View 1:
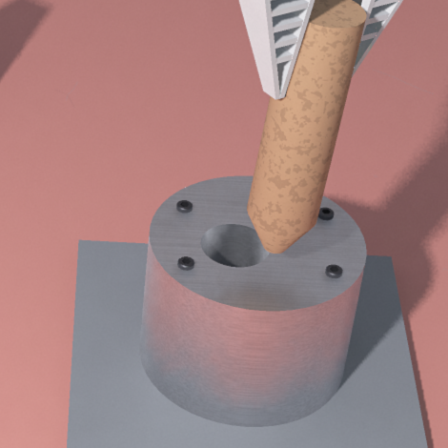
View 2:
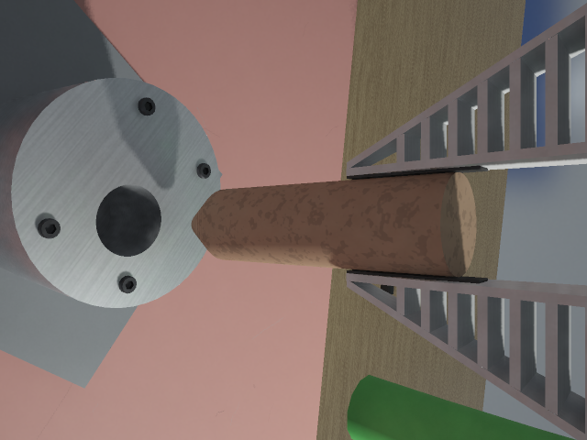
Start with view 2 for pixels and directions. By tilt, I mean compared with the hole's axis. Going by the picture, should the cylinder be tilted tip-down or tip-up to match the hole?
tip-up
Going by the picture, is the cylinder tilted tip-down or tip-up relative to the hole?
tip-down
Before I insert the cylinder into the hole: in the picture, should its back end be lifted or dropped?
Dropped
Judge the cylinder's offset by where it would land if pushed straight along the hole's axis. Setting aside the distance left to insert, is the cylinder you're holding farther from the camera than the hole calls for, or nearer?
Farther
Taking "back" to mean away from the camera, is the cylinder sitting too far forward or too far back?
too far back
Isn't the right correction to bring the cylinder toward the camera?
Yes
